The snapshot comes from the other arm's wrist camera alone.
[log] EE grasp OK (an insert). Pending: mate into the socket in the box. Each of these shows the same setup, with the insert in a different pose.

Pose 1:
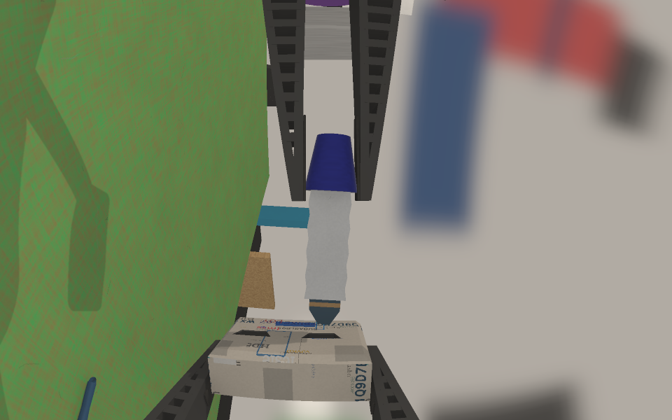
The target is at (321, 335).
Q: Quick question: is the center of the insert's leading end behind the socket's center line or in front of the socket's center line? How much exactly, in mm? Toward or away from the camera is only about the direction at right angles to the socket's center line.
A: behind, 3 mm
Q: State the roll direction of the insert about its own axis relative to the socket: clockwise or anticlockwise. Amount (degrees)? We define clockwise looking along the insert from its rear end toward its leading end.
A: clockwise, 1°
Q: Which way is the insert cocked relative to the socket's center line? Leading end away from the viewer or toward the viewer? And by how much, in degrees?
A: away, 1°
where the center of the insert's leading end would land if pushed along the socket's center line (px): (323, 333)

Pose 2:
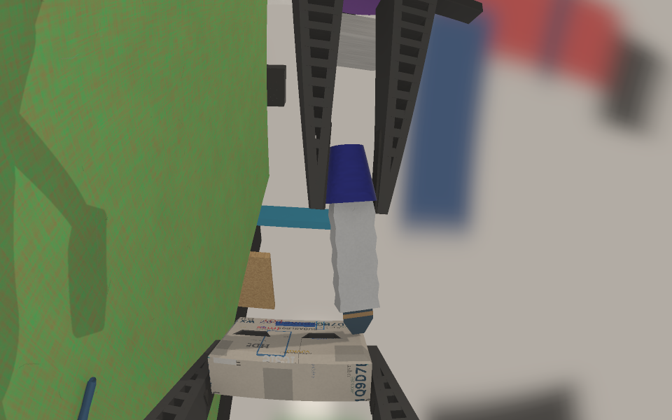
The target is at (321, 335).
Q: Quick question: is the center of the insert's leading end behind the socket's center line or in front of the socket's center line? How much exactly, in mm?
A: behind, 3 mm
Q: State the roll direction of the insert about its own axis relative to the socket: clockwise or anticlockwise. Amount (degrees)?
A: anticlockwise, 9°
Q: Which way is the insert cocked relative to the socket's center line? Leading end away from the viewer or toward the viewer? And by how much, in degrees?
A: away, 1°
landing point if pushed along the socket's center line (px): (358, 334)

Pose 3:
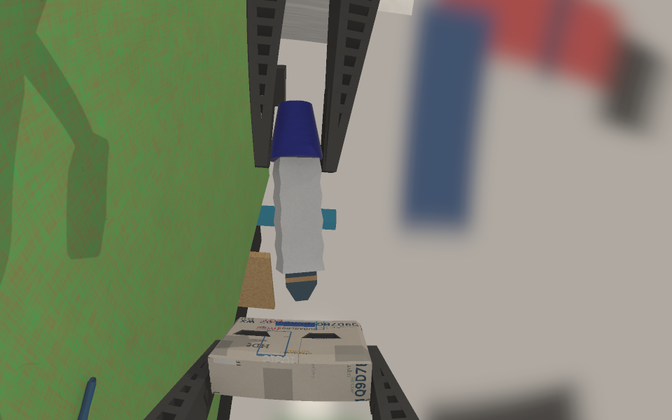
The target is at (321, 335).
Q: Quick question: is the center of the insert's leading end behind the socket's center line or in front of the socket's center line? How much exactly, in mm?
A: in front, 3 mm
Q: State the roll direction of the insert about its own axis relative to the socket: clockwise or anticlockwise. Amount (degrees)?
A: anticlockwise, 21°
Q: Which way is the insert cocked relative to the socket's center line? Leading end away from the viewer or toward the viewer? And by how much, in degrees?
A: toward, 1°
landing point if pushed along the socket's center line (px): (301, 338)

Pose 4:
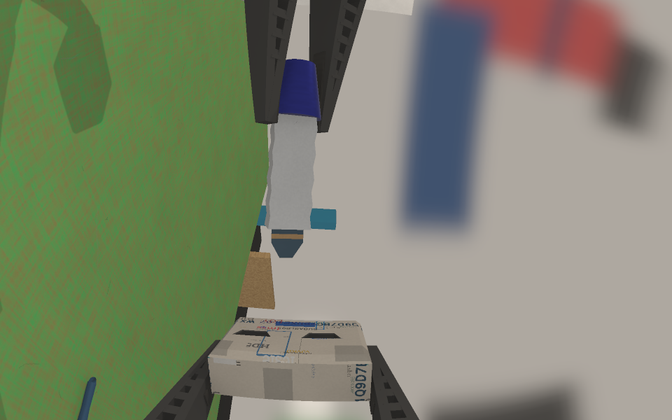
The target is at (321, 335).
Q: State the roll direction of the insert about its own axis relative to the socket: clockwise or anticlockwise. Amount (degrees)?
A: anticlockwise, 17°
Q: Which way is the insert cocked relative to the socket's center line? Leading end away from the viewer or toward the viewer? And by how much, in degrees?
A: away, 5°
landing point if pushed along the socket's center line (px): (286, 335)

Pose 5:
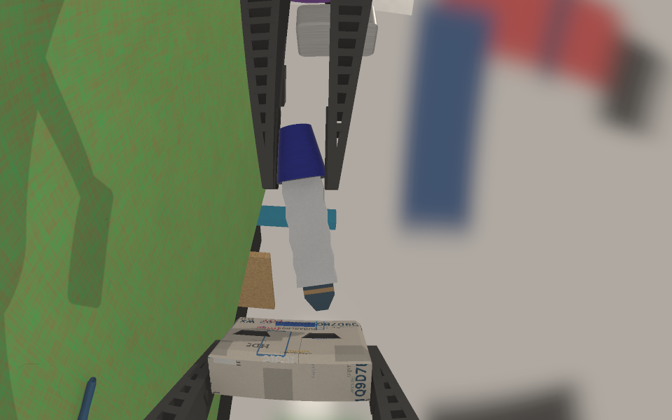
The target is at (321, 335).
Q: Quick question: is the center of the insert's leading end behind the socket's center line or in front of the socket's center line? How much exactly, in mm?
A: behind, 5 mm
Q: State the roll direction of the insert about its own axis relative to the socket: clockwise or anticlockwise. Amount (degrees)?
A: clockwise, 1°
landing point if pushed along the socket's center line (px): (322, 331)

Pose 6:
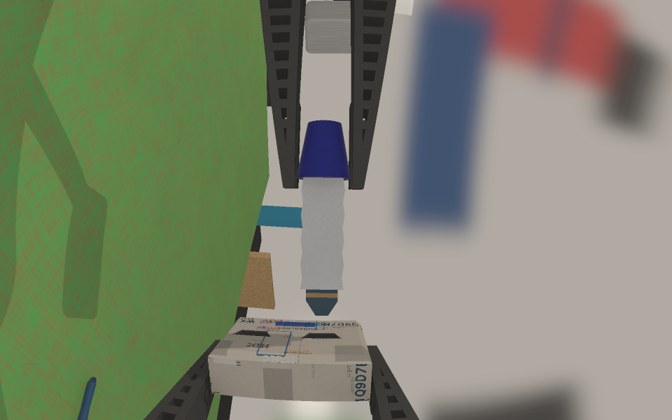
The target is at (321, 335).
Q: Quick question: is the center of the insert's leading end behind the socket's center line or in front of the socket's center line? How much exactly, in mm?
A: 0 mm
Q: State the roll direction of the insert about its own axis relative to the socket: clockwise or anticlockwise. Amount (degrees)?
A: 0°
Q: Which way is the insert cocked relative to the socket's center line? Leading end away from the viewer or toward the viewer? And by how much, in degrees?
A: 0°
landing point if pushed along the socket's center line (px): (321, 335)

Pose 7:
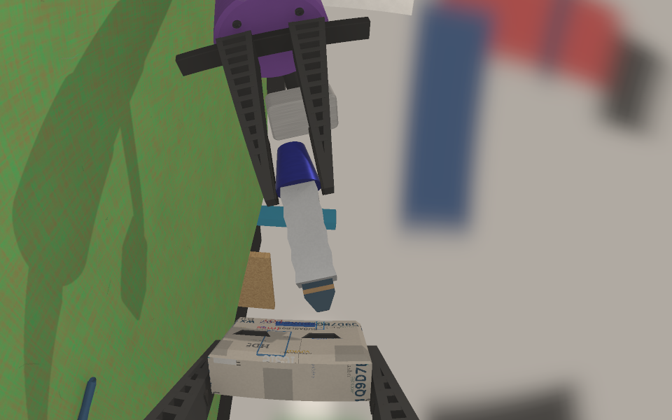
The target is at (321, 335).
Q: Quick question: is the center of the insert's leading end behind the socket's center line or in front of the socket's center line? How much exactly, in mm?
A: in front, 2 mm
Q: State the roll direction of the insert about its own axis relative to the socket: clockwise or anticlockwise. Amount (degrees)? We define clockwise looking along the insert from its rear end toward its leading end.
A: 0°
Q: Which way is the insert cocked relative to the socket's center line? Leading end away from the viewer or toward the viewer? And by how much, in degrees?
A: toward, 23°
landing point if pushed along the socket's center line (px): (323, 337)

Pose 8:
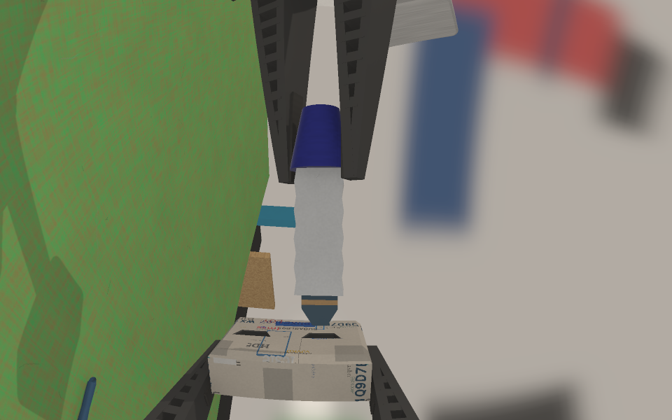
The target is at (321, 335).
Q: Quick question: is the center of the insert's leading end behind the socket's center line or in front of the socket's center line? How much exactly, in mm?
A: in front, 16 mm
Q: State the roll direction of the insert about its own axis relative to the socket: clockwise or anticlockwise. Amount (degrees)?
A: clockwise, 3°
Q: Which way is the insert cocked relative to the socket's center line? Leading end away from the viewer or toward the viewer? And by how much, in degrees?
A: toward, 2°
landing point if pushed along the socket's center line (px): (319, 352)
